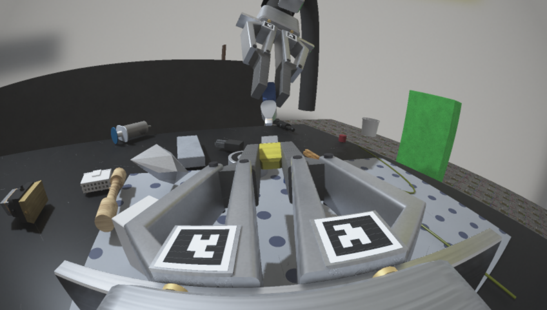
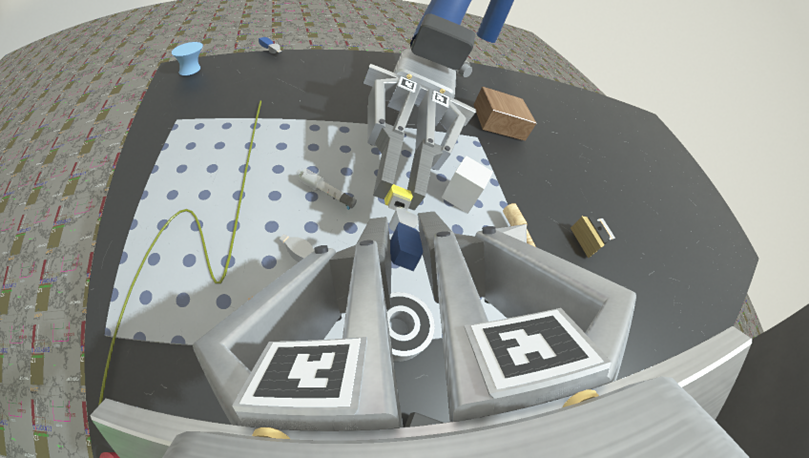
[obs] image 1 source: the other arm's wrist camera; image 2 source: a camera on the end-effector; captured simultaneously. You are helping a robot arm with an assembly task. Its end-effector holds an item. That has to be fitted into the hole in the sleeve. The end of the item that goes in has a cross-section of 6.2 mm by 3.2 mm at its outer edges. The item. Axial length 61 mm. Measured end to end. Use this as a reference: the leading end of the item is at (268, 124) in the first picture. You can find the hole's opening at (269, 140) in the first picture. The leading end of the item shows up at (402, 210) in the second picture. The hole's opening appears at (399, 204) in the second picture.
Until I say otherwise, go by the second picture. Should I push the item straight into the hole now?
No. Tilt the item's tail end 3° right, pivoting on its tip. Shift the item 1.2 mm left and 1.8 mm farther from the camera. Then guide it straight in.
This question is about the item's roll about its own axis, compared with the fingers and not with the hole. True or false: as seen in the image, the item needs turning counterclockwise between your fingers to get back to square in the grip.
True
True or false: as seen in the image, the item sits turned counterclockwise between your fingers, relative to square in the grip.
False
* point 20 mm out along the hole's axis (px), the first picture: (268, 122)
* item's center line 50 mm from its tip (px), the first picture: (269, 90)
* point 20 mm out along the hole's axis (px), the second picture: (402, 216)
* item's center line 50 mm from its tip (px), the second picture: (406, 249)
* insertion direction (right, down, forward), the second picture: [-0.08, -0.39, 0.92]
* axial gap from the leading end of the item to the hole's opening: 15.3 mm
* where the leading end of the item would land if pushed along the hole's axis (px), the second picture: (400, 202)
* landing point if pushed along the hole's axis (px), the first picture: (269, 138)
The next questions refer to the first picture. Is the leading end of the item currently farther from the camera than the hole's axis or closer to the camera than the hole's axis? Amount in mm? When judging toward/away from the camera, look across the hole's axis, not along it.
closer, 2.1 mm
